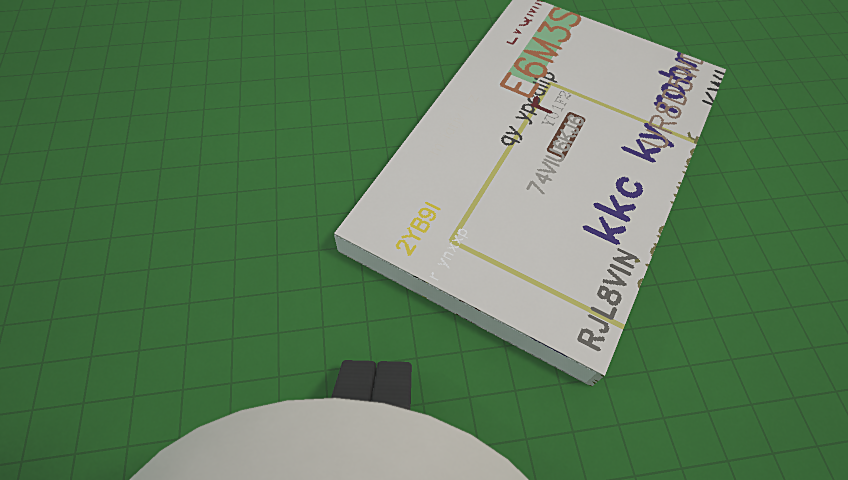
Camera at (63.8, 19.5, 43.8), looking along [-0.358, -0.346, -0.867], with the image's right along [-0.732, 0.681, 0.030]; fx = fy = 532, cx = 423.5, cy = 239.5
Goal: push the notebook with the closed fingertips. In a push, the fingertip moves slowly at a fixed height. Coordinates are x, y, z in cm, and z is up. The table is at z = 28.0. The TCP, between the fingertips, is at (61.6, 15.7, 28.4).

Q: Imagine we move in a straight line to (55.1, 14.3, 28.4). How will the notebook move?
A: It slides along with almost no turn.

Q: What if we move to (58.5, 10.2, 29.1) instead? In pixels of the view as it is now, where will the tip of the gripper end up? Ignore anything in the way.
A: (337, 187)

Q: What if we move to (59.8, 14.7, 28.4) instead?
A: (399, 312)

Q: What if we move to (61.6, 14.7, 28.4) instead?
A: (353, 348)

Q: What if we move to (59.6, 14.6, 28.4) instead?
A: (401, 305)
